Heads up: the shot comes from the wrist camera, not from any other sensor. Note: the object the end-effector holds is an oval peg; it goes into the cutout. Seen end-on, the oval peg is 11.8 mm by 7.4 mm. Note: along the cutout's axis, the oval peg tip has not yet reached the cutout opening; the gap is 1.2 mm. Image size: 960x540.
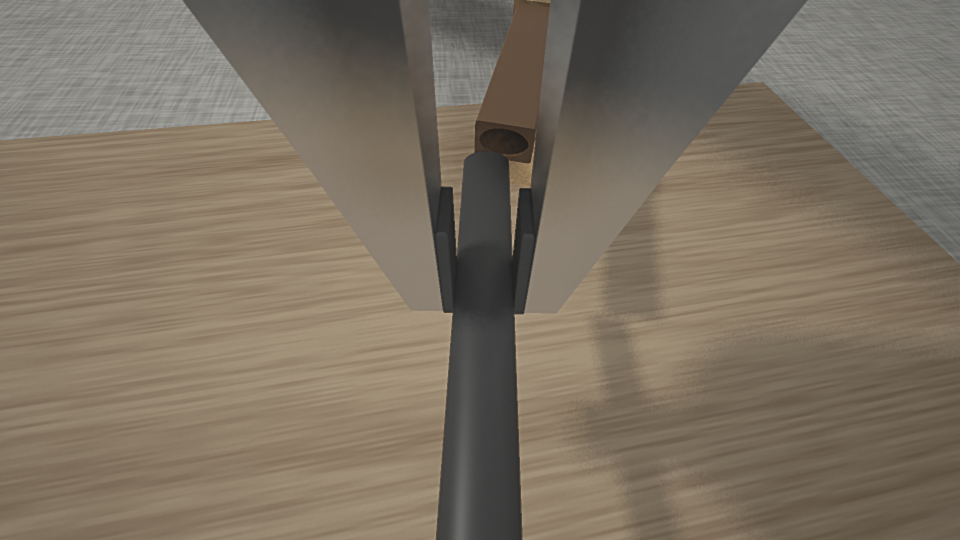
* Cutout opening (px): (503, 142)
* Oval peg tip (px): (486, 163)
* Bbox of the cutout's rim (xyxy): [479, 128, 528, 156]
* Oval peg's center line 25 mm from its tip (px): (485, 232)
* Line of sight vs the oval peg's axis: 37 degrees
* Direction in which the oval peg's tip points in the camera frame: [0.02, -0.77, 0.63]
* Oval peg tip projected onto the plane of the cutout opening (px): (487, 160)
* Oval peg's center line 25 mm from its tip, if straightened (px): (465, 233)

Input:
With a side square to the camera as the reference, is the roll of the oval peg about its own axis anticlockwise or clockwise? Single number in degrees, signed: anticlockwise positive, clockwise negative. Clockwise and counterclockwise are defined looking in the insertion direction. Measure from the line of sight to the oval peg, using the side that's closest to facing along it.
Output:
0

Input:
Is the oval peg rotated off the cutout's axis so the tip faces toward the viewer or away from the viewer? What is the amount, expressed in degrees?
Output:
4 degrees away

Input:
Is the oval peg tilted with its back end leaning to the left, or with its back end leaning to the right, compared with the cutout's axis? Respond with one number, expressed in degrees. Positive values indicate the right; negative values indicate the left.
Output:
10

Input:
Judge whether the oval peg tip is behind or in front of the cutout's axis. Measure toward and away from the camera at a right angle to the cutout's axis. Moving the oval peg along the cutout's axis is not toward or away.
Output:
Behind

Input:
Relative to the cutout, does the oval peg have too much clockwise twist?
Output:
No.
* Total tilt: 10 degrees
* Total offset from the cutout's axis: 7.4 mm
